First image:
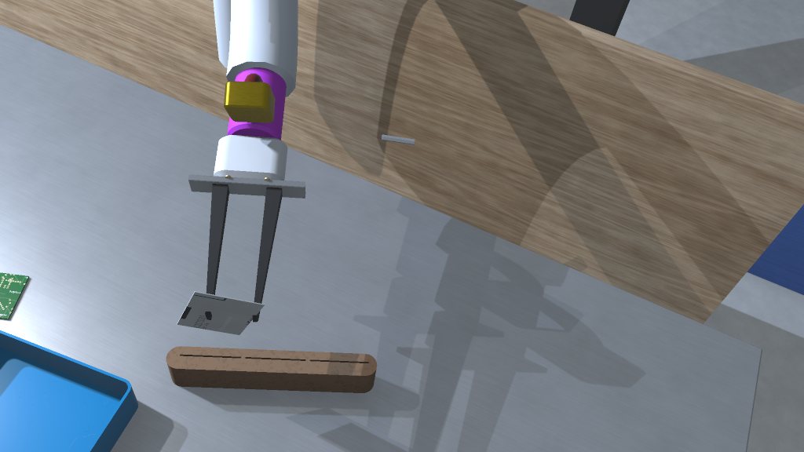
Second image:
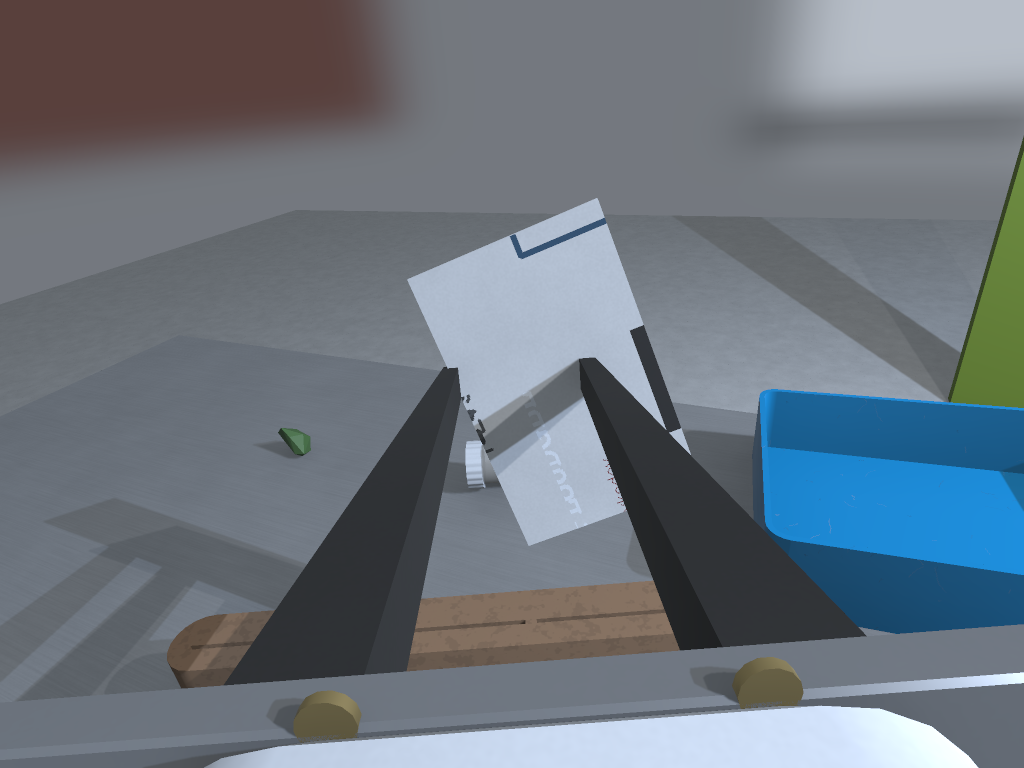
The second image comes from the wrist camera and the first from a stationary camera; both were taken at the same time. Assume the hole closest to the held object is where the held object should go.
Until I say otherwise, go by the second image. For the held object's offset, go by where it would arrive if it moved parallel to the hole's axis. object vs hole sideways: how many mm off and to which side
1.6 mm, left

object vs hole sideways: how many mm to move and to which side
1.6 mm, right

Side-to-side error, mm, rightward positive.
-1.6 mm

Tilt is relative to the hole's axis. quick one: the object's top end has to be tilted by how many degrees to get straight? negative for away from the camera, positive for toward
+9°

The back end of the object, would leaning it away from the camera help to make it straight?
No

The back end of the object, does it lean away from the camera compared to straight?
Yes

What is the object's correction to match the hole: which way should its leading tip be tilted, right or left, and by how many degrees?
Left, 20 degrees

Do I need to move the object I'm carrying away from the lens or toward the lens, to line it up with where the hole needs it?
I need to move it away from the lens.

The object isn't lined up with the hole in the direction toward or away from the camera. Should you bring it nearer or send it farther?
Farther

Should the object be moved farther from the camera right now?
Yes
